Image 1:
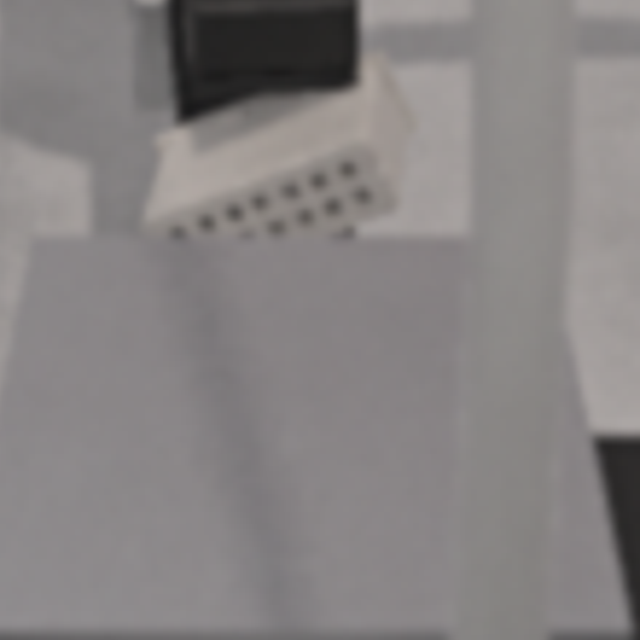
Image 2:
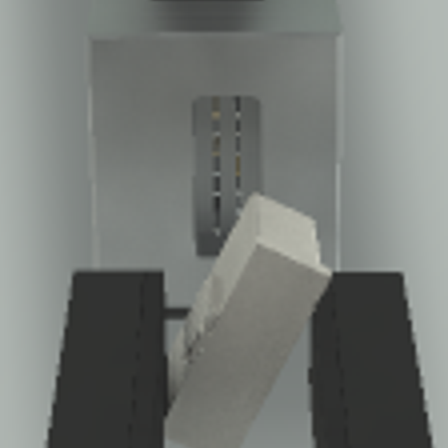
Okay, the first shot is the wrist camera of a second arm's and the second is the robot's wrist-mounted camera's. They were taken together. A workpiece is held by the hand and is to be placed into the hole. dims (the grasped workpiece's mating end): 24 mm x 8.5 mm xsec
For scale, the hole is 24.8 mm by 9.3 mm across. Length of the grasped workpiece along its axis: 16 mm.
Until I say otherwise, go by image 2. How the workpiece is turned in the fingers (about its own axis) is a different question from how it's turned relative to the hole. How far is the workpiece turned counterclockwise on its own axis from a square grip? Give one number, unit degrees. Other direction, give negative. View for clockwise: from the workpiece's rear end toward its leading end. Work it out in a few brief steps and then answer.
Across its leading end, its midline runs from [209, 273] to [272, 302]
Square in the fingers, that would run from [205, 288] to [275, 288]
So it's rolled about 26° clockwise
So: -26
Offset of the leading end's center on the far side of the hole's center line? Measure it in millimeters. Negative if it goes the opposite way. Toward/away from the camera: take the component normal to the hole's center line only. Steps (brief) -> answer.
Image 2: leading end at [240, 288], hole at [227, 179]
Image 1: leading end at [269, 216], hole at [284, 390]
Let g be the gap along the axis, d the offset away from image 2's camera, and s the offset to the right in image 2
s ≈ 1.5 mm
In image 2 it looks 13.0 mm out along the axis: 0.48 g + 0.88 d - 0.01 s = 13.0
In image 1 it looks 15.9 mm out along the axis: 0.6 g + 0.8 s = 15.9
Solving: g = 24.5 mm, d = 1.4 mm
So: 1.4
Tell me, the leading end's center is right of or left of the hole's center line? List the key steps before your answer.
Leading end at [240, 288], hole at [227, 179]
Gap along the axis ≈ 24.7 mm
Pushed straight in, it lands at [238, 188]
Its miss has a component of 10.6 px right
Scale that way ≈ 7.26 px/mm
Offset = 10.6 / 7.26 = 1.5 mm
So: right
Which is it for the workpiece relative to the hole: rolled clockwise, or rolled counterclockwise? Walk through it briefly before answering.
Across its leading end, its midline runs from [209, 273] to [272, 302]
Matched to the hole, that would run from [205, 288] to [275, 288]
So it's rolled about 26° clockwise
So: clockwise
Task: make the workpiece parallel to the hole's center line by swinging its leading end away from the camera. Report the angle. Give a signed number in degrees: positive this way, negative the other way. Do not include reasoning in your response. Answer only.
-6
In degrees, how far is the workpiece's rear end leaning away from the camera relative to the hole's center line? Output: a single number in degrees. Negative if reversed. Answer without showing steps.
-6
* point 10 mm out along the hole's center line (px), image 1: [284, 320]
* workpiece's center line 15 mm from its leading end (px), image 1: [286, 135]
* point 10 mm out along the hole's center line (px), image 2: [227, 216]
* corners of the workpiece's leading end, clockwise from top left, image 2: [252, 190], [316, 219], [229, 383], [166, 355]
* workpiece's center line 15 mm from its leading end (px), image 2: [243, 350]
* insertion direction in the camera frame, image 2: [0.03, -0.29, 0.96]
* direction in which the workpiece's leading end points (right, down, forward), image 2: [0.03, -0.19, 0.98]
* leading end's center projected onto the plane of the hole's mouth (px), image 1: [266, 375]
